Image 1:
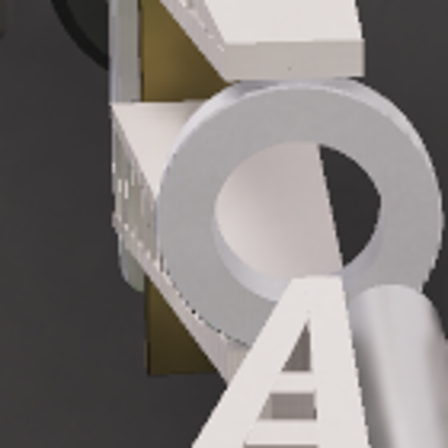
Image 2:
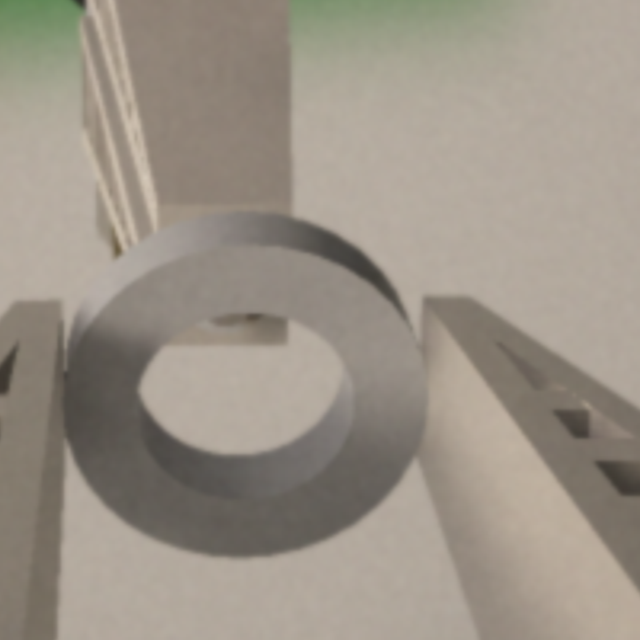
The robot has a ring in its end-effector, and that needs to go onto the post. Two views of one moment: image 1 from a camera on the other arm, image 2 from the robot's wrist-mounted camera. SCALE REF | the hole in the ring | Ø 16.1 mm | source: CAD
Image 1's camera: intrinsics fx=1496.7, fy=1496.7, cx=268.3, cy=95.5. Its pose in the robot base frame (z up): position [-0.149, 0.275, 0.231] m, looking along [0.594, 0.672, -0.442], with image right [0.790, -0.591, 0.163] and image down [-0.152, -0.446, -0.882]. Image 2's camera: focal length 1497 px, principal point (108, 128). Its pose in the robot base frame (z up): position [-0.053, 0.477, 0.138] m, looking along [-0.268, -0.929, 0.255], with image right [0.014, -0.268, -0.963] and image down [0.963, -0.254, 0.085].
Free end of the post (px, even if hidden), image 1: (388, 324)
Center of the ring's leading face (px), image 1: (299, 224)
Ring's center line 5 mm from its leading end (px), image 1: (297, 206)
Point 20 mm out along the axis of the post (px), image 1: (371, 237)
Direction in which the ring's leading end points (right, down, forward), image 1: [0.00, 0.26, -0.97]
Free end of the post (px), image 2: (225, 305)
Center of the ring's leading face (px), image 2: (239, 367)
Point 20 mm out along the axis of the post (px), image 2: (243, 427)
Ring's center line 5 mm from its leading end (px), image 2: (244, 402)
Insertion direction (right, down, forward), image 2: [0.00, -0.38, 0.93]
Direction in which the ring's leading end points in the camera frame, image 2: [0.01, -0.38, 0.93]
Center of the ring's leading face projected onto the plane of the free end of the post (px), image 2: (220, 240)
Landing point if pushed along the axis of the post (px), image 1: (304, 316)
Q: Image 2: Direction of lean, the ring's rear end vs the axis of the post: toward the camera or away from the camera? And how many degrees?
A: 0.2° toward
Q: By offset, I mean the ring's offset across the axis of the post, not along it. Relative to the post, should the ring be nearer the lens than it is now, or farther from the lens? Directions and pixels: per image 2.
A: Farther
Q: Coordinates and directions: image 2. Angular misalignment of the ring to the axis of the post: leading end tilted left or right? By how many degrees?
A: 0.3° right
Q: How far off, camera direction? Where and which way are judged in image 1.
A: 1.5 mm too close to the camera.
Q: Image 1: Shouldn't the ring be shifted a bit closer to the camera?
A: No
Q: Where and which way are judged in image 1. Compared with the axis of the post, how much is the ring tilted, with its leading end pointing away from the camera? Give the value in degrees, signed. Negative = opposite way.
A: 0.3
